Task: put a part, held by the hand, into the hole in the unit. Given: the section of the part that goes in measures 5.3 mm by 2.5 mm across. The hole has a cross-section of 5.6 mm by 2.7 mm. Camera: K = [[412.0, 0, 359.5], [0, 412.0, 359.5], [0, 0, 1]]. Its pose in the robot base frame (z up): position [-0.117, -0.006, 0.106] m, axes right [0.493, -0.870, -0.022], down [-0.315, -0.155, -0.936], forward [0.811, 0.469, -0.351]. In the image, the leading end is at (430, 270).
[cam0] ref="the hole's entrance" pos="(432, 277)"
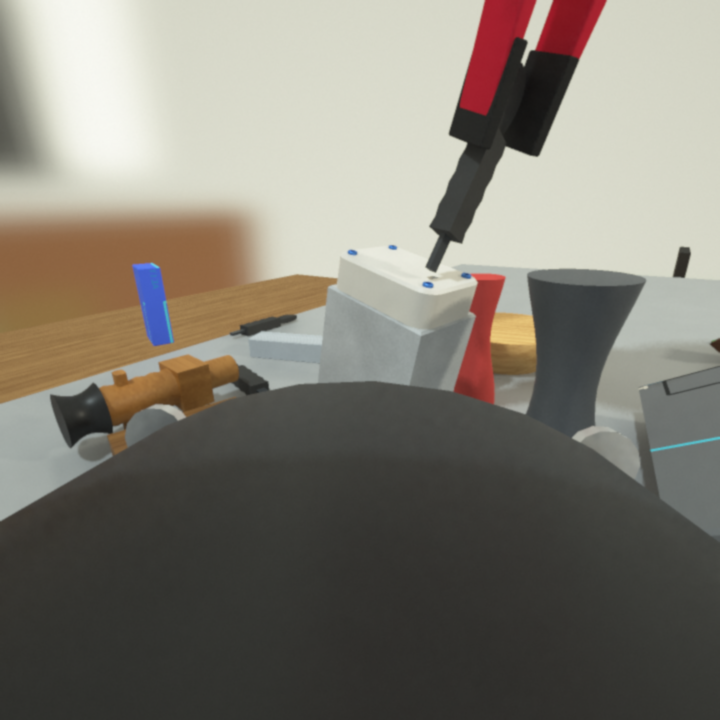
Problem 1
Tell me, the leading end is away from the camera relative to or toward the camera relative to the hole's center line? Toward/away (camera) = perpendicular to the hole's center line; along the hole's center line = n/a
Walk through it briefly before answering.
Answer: Leading end at (430, 270), hole at (432, 277)
Gap along the axis ≈ 4.0 mm
Pushed straight in, it lands at (427, 280)
Its miss has a component of 3.7 px toward the camera
Scale that way ≈ 0.8 px/mm
Offset = 3.7 / 0.8 = 4.6 mm
Answer: Toward

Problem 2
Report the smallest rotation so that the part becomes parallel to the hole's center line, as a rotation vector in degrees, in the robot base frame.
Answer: [-4, -26, -6]

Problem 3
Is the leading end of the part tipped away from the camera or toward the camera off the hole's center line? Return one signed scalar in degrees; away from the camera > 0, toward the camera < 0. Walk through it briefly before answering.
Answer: If it were straight, the part would be seen about 74° from end-on
It's seen about 99° from end-on
Its tail end leans 99 - 74 = 25° away from the camera, so its leading end points toward the camera
Answer: -25

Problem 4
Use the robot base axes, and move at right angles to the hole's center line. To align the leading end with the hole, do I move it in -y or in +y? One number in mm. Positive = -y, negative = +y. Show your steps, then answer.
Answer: Move right ≈ 1.4 mm, along [0.31, -0.93, -0.19]
Move away from the camera ≈ 4.7 mm, along [0.95, 0.29, 0.12]
y: 1.4 × -0.93 + 4.7 × 0.29 = 0.1 mm
Answer: -0.1

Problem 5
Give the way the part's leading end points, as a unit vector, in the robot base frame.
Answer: [-0.39, 0.26, -0.88]

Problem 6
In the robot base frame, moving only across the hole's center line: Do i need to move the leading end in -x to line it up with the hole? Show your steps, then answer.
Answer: Move right ≈ 1.4 mm, along [0.31, -0.93, -0.19]
Move away from the camera ≈ 4.7 mm, along [0.95, 0.29, 0.12]
x: 1.4 × 0.31 + 4.7 × 0.95 = 4.9 mm
Answer: No

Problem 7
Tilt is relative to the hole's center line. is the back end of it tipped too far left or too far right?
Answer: right

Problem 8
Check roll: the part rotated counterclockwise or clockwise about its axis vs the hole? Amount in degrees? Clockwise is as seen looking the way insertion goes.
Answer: Unclear from this view: probably between 7° clockwise and 26° counterclockwise. A closer look or another angle would help.
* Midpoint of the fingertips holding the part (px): (493, 146)
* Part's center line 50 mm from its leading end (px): (490, 136)
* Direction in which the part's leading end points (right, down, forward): [-0.40, 0.91, 0.11]
